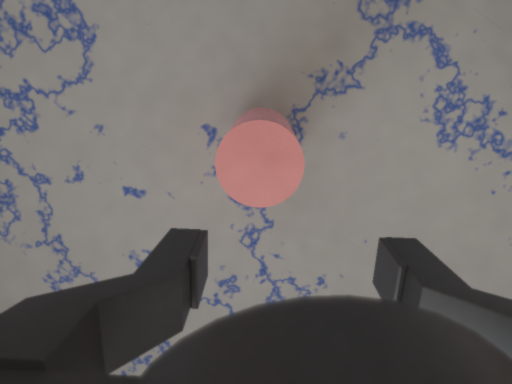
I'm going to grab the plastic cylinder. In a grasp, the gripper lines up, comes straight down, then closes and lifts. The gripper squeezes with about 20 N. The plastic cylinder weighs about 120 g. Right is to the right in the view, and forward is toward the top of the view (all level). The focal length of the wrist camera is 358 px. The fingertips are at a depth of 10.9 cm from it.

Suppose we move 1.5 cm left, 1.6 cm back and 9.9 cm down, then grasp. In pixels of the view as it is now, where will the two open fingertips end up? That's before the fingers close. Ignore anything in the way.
(209, 199) and (296, 202)

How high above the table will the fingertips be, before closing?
6.4 cm

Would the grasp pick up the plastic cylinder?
No.
